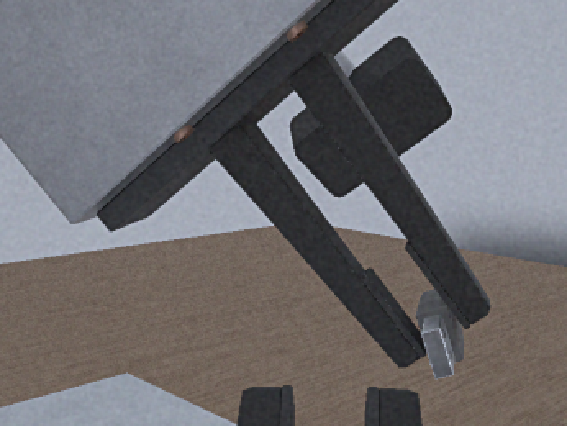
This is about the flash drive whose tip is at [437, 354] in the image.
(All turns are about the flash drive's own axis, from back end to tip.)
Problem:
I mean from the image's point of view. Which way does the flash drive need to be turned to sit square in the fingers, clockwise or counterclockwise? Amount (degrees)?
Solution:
20 degrees counterclockwise

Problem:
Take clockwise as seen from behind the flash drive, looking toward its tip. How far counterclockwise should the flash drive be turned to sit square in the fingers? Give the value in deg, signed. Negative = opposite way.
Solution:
-20
